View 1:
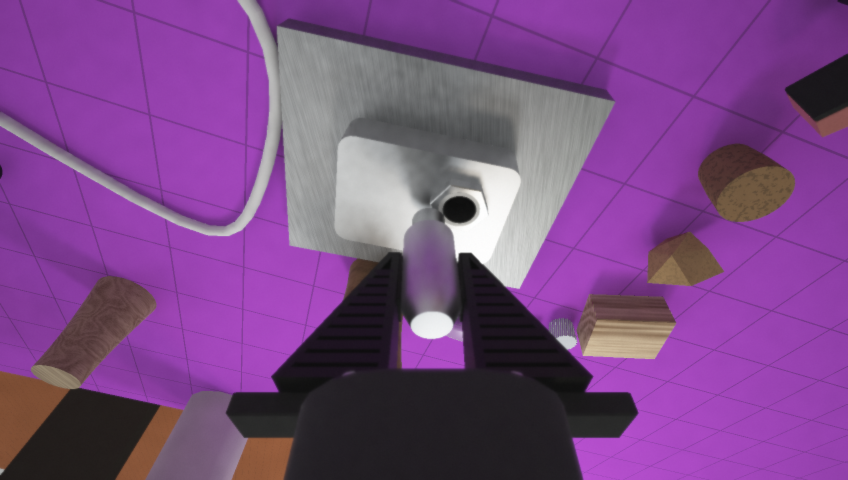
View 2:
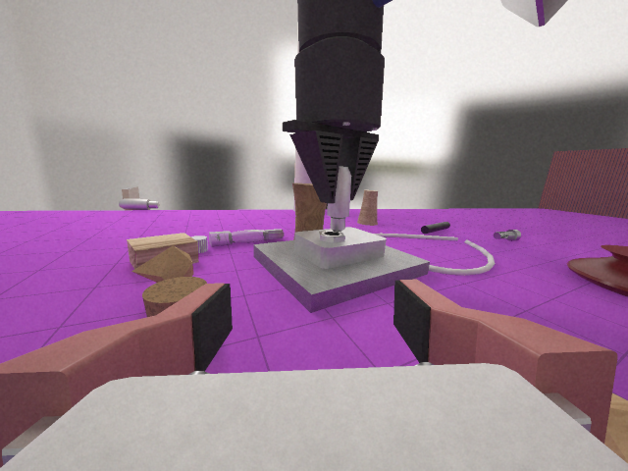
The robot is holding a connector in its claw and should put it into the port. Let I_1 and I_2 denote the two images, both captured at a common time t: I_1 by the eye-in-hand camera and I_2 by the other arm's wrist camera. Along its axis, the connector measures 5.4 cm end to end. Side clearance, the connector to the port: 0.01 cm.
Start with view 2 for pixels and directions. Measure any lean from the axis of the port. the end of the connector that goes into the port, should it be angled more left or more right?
left
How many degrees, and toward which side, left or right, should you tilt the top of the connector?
2 degrees, right
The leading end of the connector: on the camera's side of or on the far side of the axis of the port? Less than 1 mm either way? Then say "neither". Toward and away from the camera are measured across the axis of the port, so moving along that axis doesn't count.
far side
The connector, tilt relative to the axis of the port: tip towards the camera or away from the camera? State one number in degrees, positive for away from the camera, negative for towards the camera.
5
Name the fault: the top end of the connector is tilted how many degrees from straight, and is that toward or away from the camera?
5 degrees toward the camera
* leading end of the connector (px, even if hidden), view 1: (428, 218)
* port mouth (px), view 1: (459, 209)
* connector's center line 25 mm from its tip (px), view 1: (429, 259)
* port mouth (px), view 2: (331, 233)
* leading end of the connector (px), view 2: (337, 230)
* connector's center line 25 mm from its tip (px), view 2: (338, 202)
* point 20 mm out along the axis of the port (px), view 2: (333, 210)
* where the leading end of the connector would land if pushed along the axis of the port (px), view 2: (337, 230)
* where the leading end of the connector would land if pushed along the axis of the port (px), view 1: (428, 217)
